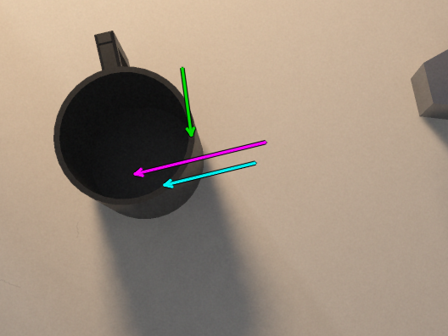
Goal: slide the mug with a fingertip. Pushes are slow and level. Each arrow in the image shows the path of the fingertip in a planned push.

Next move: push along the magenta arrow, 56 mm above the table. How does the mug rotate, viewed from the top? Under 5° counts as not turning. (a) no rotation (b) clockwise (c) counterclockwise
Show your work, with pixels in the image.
The push goes from (265, 142) to (135, 173).
In the image, it goes mostly left.
The center of mass is at (135, 142). Projected to the push's height, it's at (132, 137).
The push's line passes below the center of mass.
Pushing left, below the center of mass, turns it clockwise.
Answer: b
